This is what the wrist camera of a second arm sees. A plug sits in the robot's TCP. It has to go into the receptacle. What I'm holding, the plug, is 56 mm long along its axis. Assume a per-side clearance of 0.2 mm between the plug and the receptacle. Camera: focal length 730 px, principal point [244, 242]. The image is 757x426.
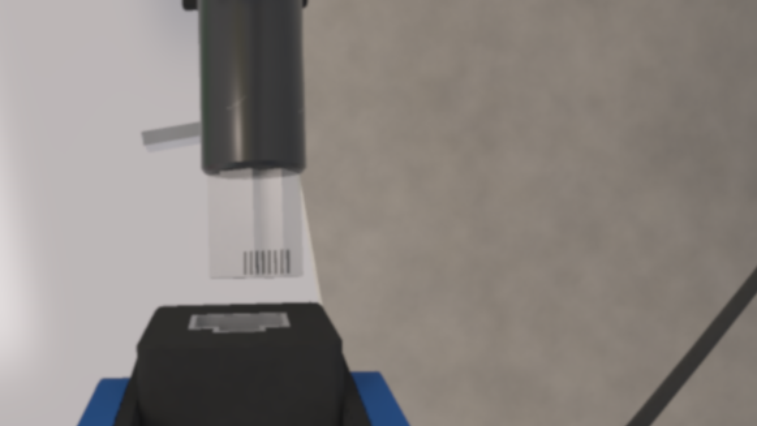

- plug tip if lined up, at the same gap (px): [238, 283]
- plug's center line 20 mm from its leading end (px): [253, 138]
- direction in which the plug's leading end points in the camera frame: [0.02, 1.00, -0.05]
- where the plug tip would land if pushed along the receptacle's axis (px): [257, 314]
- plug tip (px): [256, 278]
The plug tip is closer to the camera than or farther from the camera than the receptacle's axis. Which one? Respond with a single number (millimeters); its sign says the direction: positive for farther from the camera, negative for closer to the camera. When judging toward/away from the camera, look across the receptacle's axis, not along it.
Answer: 4.1
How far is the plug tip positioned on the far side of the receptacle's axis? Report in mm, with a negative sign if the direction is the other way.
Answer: 4.1
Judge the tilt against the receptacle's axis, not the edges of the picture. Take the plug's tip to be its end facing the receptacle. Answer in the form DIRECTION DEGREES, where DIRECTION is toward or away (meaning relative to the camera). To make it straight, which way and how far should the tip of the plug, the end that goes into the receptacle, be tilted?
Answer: away 9
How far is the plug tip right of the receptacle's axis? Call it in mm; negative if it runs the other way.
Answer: 2.6
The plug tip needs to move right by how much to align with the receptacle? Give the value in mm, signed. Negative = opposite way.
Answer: -2.6
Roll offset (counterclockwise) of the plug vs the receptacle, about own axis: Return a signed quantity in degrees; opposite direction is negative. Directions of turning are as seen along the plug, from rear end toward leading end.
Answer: -28
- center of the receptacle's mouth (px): [239, 320]
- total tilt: 9°
